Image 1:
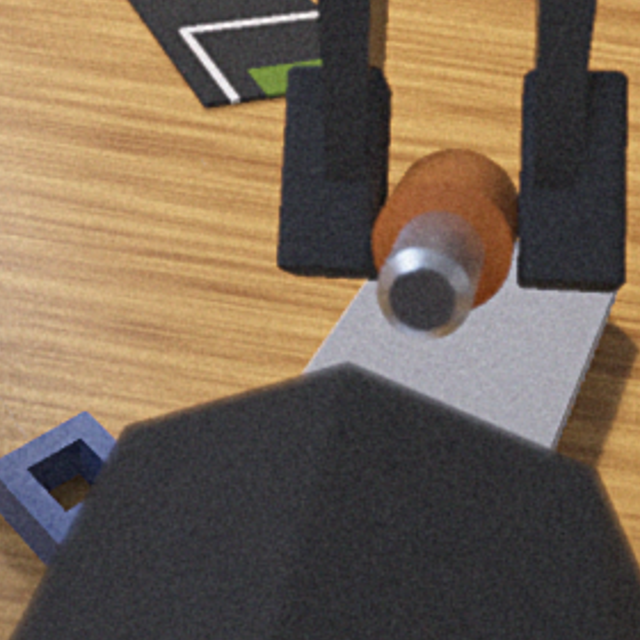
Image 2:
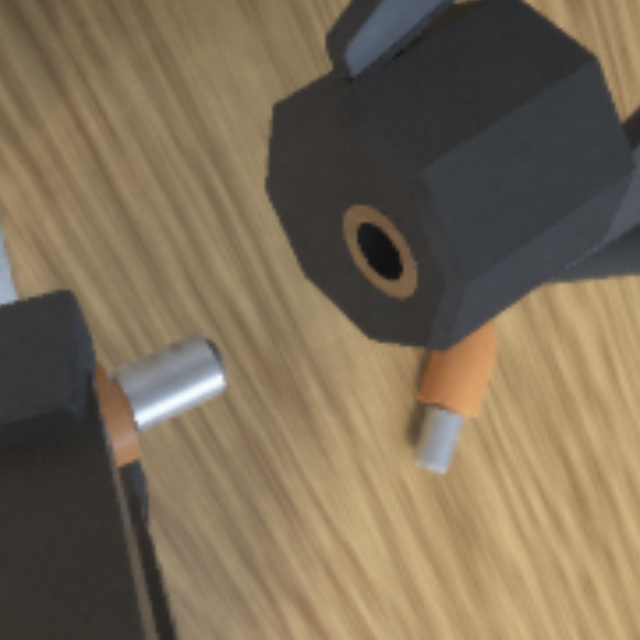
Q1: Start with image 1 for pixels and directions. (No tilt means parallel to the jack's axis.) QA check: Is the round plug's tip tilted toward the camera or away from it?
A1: The tip is tilted 8.0° toward the camera.

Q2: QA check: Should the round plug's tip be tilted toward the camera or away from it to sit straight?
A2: The tip should be tilted 8.0° away from the camera.

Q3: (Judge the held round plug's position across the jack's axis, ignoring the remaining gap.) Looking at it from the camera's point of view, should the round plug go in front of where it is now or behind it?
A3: behind

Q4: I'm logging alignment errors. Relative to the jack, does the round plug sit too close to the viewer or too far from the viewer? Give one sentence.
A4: It sits too close to the viewer.

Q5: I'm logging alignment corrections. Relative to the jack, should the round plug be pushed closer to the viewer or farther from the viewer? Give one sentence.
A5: It should be pushed farther from the viewer.

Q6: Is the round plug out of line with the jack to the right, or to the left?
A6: right

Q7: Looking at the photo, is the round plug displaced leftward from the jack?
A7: No

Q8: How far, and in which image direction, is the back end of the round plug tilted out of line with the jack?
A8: 3.8° to the right

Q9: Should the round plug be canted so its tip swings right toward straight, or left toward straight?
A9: Right

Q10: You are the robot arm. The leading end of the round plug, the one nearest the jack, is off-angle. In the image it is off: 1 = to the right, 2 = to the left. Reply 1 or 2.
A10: 2
